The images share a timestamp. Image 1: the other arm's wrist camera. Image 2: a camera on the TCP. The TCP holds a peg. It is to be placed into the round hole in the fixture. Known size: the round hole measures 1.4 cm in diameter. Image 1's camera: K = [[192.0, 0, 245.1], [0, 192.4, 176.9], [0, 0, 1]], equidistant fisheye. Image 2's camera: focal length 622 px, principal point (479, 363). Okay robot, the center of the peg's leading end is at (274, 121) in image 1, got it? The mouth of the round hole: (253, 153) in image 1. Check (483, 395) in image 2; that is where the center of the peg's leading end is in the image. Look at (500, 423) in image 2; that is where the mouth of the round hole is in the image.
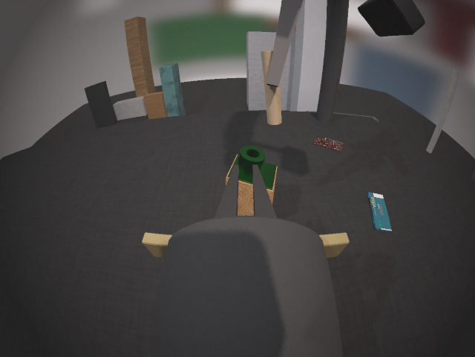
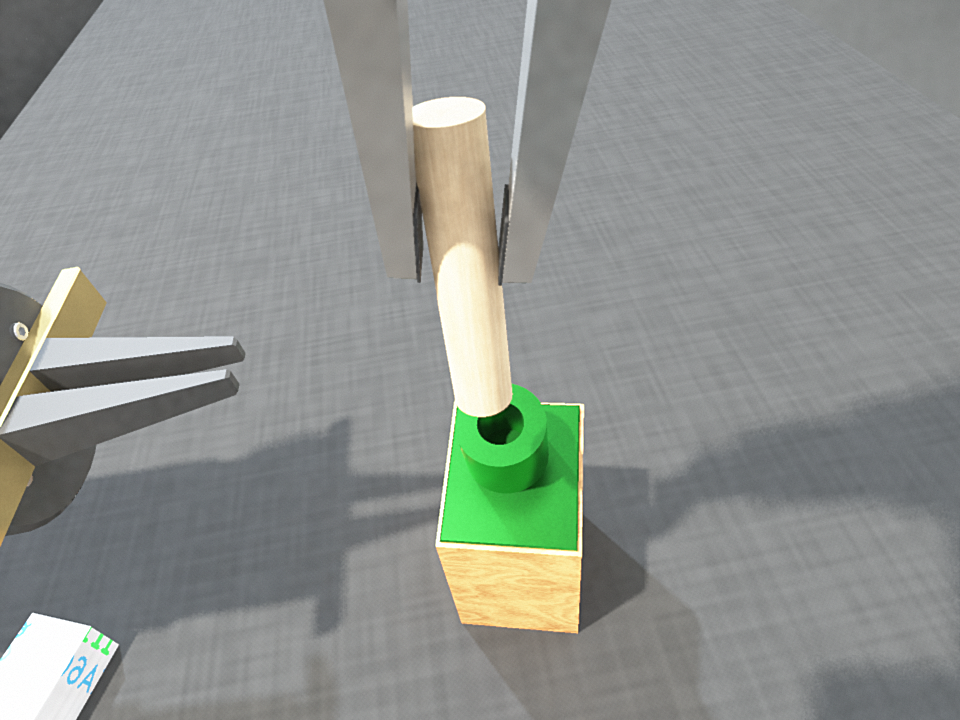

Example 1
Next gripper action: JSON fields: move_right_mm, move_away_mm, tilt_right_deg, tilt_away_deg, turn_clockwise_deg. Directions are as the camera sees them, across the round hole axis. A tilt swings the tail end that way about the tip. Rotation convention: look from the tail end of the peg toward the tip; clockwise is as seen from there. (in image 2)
{"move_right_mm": 2.6, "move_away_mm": 11.7, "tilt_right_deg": -4, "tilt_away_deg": -17, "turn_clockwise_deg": 0}
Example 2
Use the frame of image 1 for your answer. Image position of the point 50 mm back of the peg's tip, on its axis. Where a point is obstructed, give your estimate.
(270, 67)
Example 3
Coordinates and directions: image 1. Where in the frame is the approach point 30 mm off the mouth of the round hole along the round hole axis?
(259, 127)
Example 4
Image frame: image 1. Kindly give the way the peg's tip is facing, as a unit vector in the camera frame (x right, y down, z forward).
[0.12, 0.76, 0.64]
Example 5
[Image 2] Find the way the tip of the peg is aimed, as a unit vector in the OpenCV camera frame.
[0.10, 0.75, 0.65]
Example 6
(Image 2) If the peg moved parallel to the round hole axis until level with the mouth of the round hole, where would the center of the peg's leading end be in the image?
(500, 461)
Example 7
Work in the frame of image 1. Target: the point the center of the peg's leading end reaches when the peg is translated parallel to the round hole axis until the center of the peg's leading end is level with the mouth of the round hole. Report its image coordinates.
(264, 156)
